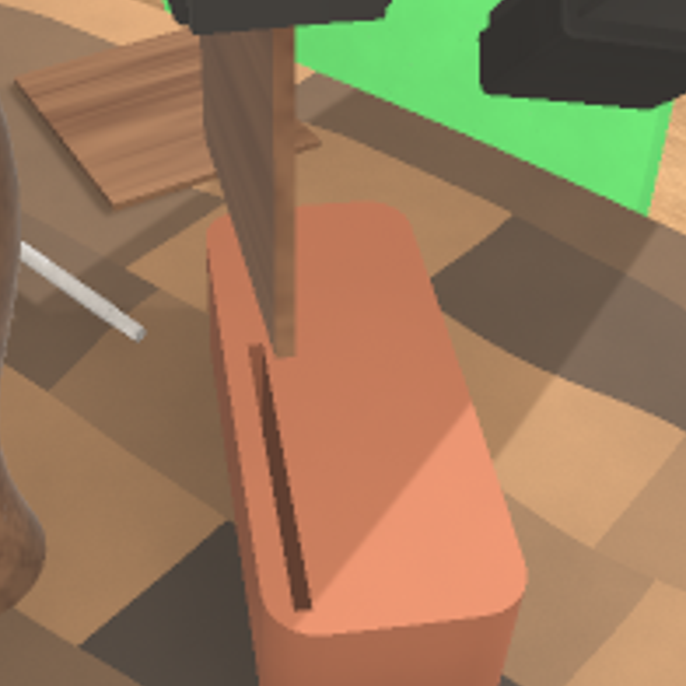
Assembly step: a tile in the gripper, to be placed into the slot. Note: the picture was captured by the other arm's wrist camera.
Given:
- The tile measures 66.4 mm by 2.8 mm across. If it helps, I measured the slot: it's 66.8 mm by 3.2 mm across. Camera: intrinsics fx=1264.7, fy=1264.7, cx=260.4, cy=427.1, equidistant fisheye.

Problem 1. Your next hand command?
Swing the tile's back end 4° to the near side, pivoting on its leading end. Roll it 4° clockwise, as seen from its back end. Move the tile 0.56 cm right and 0.83 cm to the near side. Then guide it straight in.
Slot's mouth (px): (277, 465)
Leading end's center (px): (243, 233)
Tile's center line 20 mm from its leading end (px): (241, 126)
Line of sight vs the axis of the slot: 42°
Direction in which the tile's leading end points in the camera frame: [0.01, 0.74, 0.68]
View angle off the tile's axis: 56°
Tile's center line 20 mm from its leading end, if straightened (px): (242, 131)
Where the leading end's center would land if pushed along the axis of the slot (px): (247, 432)
